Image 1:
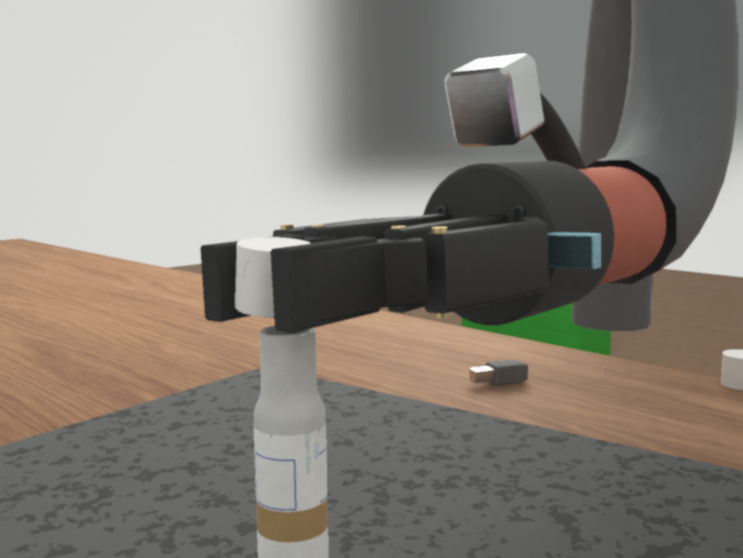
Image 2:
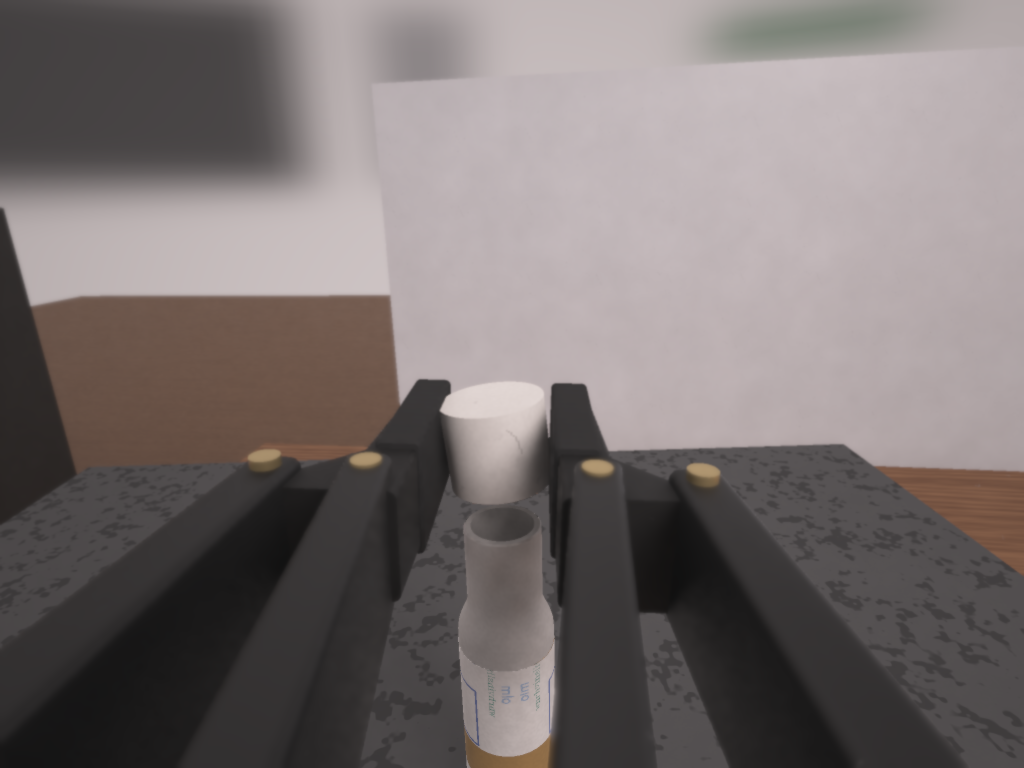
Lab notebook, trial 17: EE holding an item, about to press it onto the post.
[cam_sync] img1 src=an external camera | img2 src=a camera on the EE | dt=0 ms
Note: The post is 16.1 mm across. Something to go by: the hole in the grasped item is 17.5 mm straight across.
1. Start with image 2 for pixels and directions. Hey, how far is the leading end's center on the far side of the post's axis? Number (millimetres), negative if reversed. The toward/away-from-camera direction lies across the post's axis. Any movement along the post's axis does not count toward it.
5

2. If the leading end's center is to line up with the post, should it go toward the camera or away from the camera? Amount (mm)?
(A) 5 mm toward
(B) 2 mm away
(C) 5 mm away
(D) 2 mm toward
A

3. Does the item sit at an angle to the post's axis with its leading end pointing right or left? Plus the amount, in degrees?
right, 5 degrees

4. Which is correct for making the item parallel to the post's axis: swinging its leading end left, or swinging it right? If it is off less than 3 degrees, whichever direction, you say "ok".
left

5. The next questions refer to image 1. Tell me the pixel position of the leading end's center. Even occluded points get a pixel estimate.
[273, 308]

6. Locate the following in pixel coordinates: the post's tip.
[287, 330]

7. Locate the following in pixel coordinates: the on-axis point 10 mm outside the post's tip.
[286, 295]

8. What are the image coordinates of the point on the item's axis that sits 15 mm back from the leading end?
[275, 255]

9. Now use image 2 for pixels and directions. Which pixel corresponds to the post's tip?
[502, 523]

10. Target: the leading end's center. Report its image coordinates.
[502, 480]

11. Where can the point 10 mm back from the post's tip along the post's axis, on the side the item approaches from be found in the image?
[500, 479]

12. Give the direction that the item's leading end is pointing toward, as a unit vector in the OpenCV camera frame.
[0.12, 0.95, 0.30]

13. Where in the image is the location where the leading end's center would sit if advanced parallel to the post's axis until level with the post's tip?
[503, 510]

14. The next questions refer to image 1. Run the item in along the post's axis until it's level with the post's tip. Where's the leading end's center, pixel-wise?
[274, 333]

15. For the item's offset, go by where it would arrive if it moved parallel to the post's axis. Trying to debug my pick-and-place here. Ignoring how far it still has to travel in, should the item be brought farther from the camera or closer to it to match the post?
Farther

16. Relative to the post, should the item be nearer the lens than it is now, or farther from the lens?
Farther
